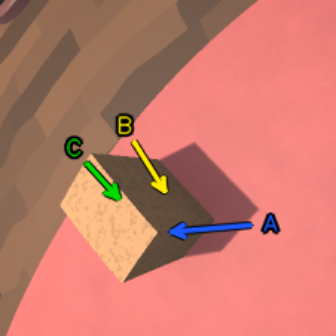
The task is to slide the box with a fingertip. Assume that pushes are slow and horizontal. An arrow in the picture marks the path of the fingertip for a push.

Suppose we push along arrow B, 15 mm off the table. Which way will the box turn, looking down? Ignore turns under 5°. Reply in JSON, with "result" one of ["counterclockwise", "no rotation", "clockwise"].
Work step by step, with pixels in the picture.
The push goes from (134, 142) to (164, 190).
In the picture, it goes mostly down.
The center of mass is at (141, 212). Projected to the push's height, it's at (160, 209).
The push's line passes right of the center of mass.
Pushing down, right of the center of mass, turns it clockwise.
Answer: {"result": "clockwise"}
